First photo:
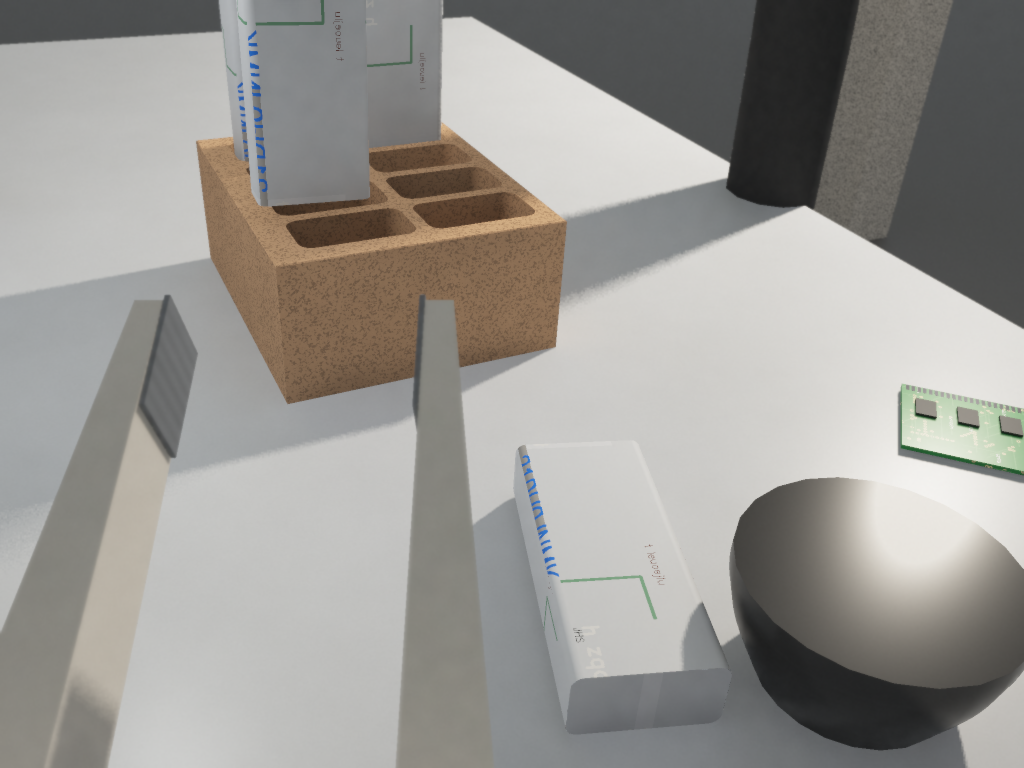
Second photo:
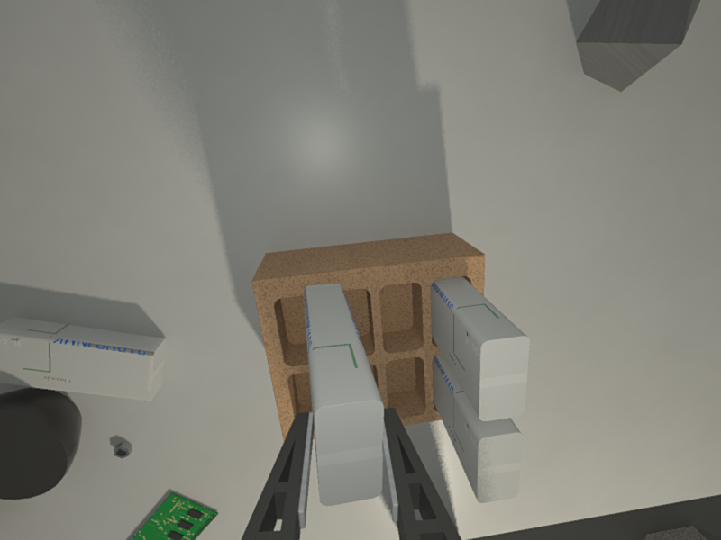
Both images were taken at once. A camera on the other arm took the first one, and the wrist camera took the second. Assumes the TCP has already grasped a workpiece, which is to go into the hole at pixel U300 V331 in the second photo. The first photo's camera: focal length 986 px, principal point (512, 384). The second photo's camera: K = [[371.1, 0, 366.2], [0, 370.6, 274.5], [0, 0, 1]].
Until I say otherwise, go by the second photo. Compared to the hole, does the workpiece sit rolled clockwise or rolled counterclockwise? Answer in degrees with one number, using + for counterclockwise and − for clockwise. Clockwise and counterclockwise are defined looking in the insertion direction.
-4.5

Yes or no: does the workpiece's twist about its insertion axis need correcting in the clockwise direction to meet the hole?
No

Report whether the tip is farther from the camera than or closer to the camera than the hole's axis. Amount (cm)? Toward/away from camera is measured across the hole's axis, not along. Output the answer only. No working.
Closer, 1.2 cm

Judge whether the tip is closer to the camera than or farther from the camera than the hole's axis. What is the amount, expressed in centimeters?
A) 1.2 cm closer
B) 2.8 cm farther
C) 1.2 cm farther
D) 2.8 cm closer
A

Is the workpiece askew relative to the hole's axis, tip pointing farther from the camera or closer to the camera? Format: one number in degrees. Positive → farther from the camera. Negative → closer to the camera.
-1.1

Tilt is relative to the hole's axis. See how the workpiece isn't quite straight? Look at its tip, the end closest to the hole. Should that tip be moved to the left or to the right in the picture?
Right

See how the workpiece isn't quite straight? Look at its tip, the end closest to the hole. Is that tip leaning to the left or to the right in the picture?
Left

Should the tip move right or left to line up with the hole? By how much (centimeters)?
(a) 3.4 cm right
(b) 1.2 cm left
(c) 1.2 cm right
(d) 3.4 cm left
b
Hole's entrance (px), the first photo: (351, 227)
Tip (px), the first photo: (310, 194)
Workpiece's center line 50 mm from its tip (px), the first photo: (303, 40)
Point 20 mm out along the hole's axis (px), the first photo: (349, 170)
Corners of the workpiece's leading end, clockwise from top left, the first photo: (250, 189), (357, 182), (372, 198), (259, 207)
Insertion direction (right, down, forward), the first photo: [-0.05, 0.84, 0.54]
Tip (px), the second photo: (324, 318)
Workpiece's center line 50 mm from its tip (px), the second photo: (336, 379)
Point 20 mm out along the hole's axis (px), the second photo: (298, 351)
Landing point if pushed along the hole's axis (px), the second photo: (324, 312)
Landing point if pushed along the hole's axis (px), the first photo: (312, 215)

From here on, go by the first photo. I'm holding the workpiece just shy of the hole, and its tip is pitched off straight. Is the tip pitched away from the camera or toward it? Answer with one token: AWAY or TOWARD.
TOWARD

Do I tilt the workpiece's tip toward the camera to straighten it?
No.
